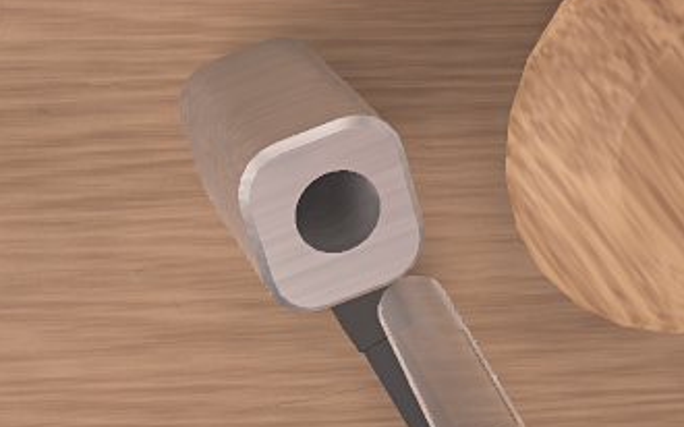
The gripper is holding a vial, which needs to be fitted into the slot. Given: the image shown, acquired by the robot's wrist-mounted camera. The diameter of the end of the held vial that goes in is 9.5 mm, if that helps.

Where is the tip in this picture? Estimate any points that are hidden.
[411, 305]
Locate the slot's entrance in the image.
[338, 212]
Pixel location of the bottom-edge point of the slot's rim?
[335, 253]
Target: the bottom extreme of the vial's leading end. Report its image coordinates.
[409, 334]
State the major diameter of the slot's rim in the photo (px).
89 px
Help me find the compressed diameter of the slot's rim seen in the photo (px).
78 px
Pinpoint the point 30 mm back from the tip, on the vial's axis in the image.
[466, 407]
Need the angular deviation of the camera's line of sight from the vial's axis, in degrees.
27°
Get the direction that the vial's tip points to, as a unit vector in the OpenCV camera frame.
[-0.04, -0.41, 0.91]
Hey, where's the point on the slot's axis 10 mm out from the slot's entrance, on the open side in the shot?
[357, 236]
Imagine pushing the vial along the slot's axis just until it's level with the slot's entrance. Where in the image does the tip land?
[334, 209]
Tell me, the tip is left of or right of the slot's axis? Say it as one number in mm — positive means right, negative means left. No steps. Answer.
-0.6
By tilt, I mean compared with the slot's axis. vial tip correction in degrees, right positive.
-6
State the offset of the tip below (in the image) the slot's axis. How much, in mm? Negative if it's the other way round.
-0.5
